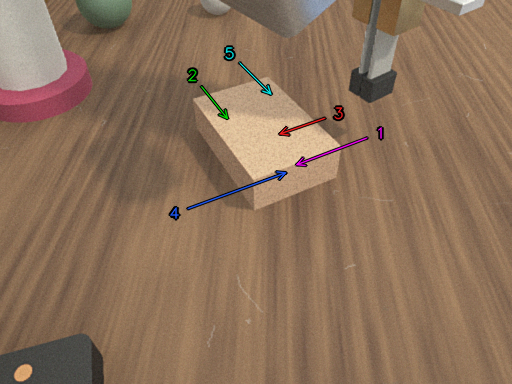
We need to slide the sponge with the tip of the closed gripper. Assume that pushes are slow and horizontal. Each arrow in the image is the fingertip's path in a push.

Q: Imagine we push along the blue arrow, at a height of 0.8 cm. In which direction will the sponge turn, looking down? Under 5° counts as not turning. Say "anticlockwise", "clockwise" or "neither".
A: anticlockwise
